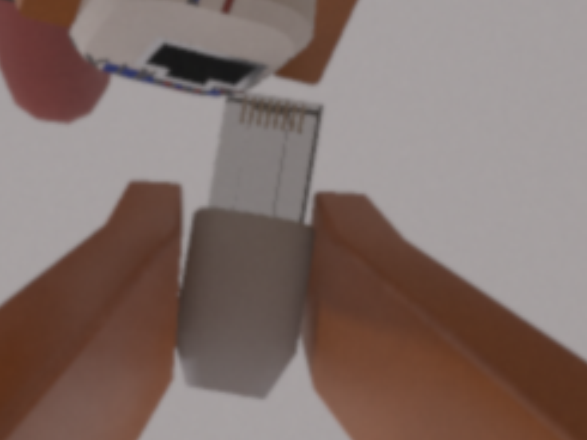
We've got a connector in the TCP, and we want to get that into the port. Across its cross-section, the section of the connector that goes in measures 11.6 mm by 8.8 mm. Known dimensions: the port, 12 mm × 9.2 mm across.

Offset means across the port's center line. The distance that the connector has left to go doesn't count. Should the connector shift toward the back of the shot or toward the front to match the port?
Toward the front
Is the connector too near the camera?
No
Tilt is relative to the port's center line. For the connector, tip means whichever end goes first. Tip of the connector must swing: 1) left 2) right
1
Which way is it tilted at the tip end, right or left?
right
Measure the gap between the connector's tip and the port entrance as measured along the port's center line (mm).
2.3 mm
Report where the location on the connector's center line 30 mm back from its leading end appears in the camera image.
(233, 343)
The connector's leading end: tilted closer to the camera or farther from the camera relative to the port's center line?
Closer
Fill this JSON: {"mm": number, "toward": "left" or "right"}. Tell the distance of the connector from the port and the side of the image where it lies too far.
{"mm": 9.2, "toward": "right"}
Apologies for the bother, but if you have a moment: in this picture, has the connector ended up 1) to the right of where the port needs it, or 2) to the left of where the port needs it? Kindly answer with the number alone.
1
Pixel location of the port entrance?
(200, 64)
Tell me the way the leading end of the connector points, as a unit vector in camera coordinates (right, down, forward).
[0.17, -0.98, 0.10]
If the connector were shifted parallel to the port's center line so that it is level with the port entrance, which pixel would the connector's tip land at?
(275, 85)
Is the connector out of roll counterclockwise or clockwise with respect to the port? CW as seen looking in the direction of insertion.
Counterclockwise
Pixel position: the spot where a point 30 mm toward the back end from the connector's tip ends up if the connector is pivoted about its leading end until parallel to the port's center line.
(249, 341)
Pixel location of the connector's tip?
(273, 102)
